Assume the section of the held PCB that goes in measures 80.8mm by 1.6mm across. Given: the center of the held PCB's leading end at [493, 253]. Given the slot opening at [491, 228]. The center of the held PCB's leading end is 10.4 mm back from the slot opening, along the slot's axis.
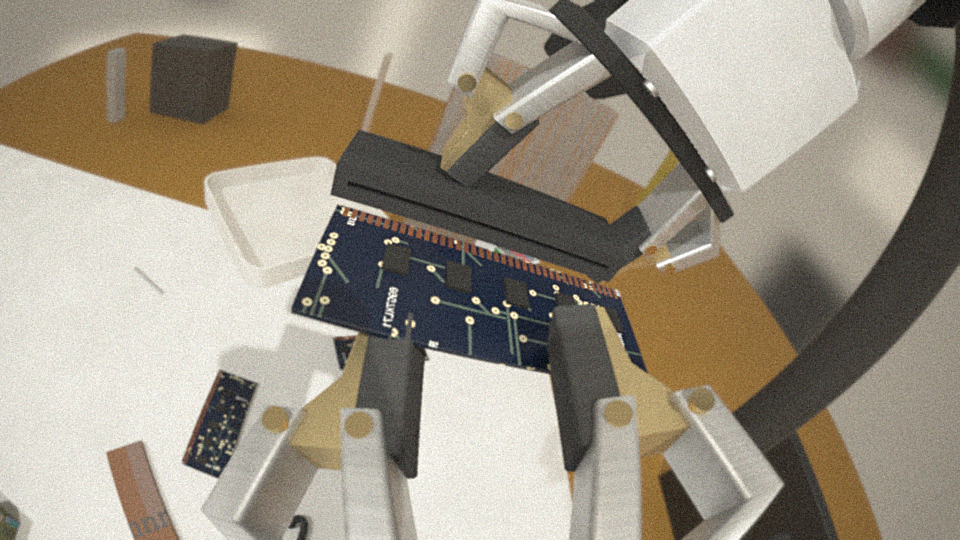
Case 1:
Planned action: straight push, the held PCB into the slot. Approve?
Yes. It's lined up and straight, so guide it straight in.

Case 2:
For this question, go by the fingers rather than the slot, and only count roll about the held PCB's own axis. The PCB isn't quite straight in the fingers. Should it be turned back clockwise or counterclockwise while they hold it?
It should be turned back counterclockwise, 25 degrees.
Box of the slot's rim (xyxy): [352, 182, 605, 269]
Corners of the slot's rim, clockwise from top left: [353, 182], [605, 265], [602, 269], [352, 188]
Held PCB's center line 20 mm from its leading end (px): [498, 312]
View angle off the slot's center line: 36°
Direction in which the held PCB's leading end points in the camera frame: [-0.03, -0.67, 0.74]
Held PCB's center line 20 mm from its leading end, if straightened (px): [497, 312]
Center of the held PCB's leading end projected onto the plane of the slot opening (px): [491, 228]
